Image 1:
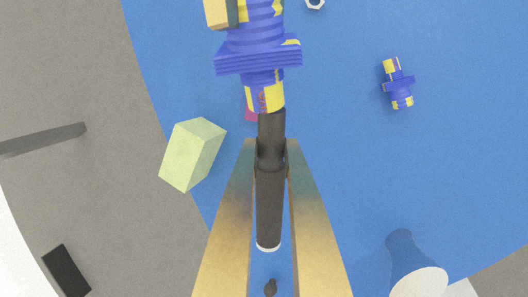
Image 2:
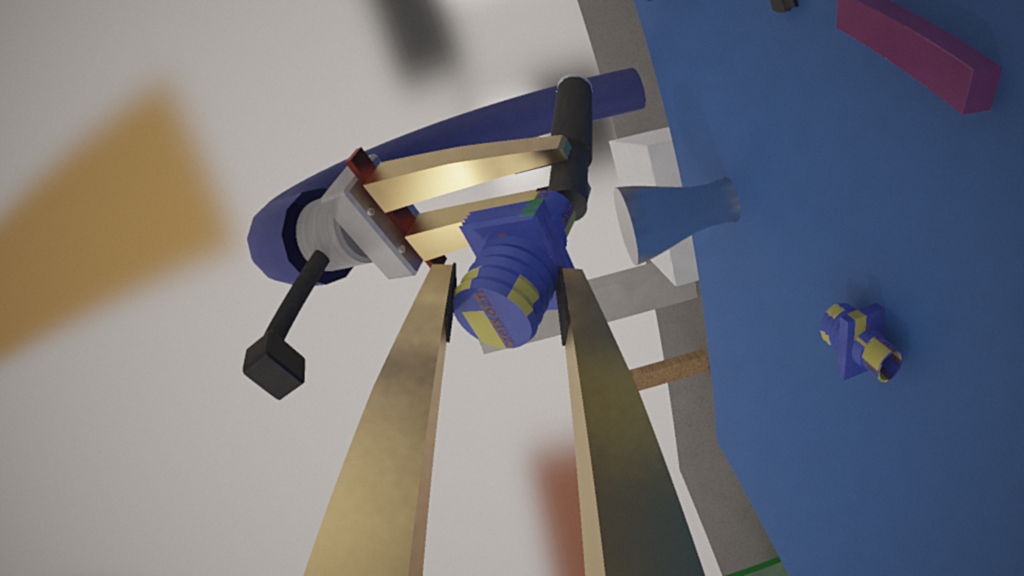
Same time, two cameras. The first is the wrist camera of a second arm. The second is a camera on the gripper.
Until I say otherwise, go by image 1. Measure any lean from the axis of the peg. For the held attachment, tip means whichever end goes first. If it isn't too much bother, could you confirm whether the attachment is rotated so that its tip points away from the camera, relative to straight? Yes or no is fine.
Yes

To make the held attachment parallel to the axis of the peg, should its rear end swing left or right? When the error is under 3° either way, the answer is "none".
Right

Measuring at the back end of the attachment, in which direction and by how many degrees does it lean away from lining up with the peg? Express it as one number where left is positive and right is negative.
+8°

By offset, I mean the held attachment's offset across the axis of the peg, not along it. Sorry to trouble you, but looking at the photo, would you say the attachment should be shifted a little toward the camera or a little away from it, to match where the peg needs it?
away

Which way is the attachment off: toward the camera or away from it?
Toward the camera, 6.1 mm.

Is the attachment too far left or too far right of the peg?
left
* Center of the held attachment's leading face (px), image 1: (266, 104)
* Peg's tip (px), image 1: (271, 109)
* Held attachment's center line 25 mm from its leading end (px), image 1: (261, 68)
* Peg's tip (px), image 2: (566, 206)
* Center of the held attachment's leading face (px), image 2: (550, 211)
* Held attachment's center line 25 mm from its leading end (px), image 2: (532, 244)
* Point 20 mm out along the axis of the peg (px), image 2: (564, 234)
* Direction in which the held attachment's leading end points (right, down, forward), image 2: [0.36, -0.67, 0.65]
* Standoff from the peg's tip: 5.4 mm
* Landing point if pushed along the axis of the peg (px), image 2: (551, 204)
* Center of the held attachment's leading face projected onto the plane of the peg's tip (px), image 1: (266, 112)
